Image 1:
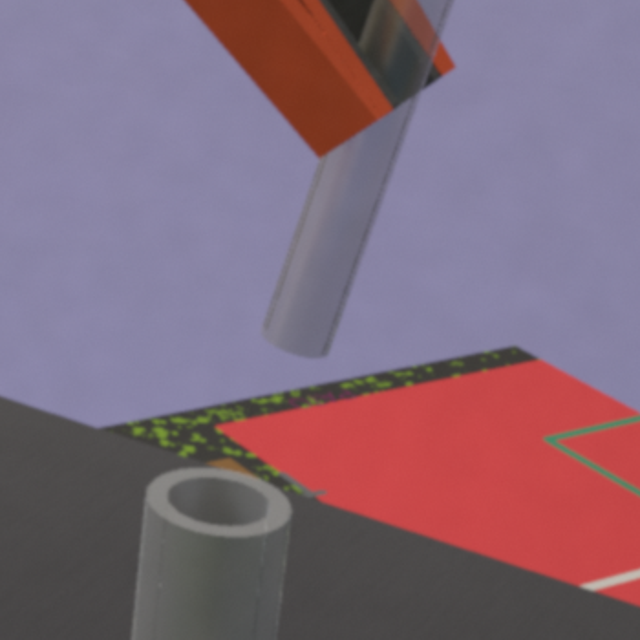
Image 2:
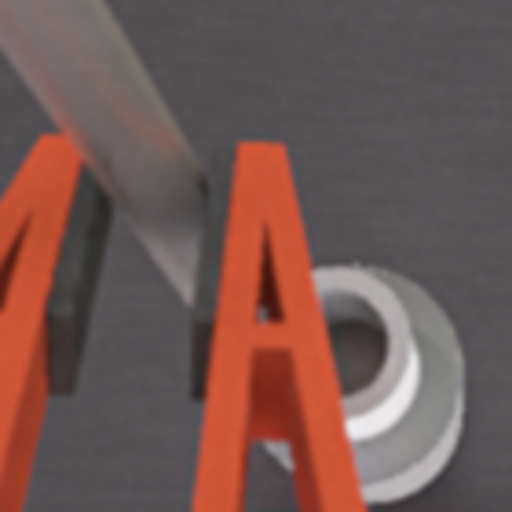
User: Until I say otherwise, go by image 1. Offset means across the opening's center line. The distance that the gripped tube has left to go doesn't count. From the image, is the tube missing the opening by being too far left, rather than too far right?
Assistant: No
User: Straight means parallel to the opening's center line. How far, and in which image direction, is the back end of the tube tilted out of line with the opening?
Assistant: 11° to the right
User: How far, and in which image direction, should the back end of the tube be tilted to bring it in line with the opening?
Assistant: 11° to the left
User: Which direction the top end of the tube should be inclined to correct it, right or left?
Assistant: It should be inclined to the left.
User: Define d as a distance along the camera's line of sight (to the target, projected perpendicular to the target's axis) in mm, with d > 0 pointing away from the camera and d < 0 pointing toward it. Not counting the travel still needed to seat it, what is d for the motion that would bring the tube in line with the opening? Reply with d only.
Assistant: -8.4
